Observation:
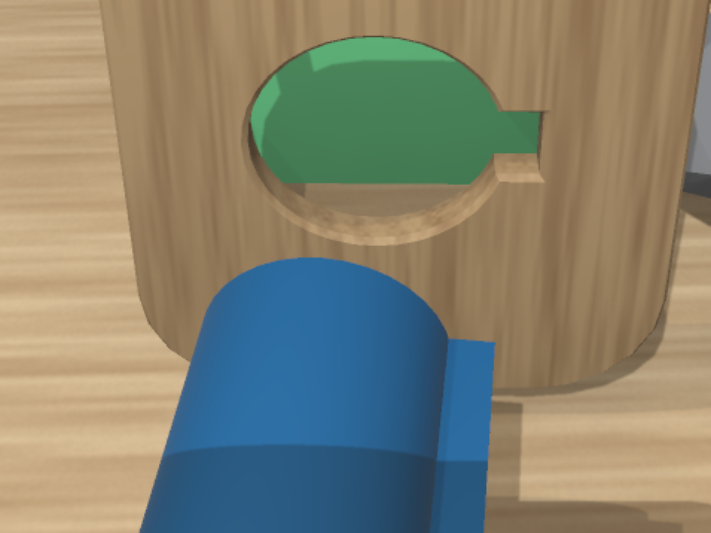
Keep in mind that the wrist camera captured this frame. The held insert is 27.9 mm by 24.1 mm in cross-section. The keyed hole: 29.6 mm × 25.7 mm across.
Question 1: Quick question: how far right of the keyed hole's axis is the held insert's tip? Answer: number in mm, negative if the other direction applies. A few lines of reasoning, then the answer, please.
Tip at (326, 351), keyed hole at (375, 146)
Gap along the axis ≈ 16.1 mm
Pushed straight in, it lands at (333, 233)
Its miss has a component of 37.2 px left
Scale that way ≈ 9.76 px/mm
Offset = 37.2 / 9.76 = 3.8 mm
So: -3.8
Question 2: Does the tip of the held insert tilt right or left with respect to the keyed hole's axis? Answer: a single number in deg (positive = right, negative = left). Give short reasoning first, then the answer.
Tip at (326, 351)
10 mm back along its center line: (309, 437)
If it were straight, that would be at (320, 437)
The difference has a component of 11.3 px left
At about 11.28 px/mm, that's 11.3 / 11.28 = 1.0 mm
Its rear end leans asin(1.0 / 10) = 6° that way, so its tip points right
So: 6
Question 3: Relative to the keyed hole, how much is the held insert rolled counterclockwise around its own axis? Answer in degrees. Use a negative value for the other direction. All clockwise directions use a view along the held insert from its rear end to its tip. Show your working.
Across its tip, its midline runs from (182, 339) to (473, 363)
Matched to the keyed hole, that would run from (182, 339) to (473, 363)
So it's rolled about 0°
So: 0
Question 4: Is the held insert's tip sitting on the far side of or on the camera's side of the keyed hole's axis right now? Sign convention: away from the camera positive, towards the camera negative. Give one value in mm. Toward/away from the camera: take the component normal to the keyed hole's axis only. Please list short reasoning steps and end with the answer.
Tip at (326, 351), keyed hole at (375, 146)
Gap along the axis ≈ 16.1 mm
Pushed straight in, it lands at (333, 233)
Its miss has a component of 89.4 px away from the camera
Scale that way ≈ 7.45 px/mm
Offset = 89.4 / 7.45 = 12.0 mm
So: 12.0
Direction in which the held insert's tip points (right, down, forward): [0.11, -0.53, 0.84]
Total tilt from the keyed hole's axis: 6 degrees
